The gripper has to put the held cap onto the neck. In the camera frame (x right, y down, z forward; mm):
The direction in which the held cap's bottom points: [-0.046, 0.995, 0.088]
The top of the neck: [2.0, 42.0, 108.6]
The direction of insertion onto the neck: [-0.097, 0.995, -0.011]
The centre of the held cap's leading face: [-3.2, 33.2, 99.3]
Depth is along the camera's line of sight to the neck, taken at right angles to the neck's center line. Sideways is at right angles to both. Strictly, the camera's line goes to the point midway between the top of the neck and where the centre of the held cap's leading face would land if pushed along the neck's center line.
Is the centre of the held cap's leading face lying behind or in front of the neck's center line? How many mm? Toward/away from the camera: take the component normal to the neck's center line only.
9.5 mm in front
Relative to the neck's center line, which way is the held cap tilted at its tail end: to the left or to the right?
Left
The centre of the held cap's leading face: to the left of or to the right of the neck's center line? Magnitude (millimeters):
5.8 mm left
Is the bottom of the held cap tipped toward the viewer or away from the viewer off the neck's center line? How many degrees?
6° away
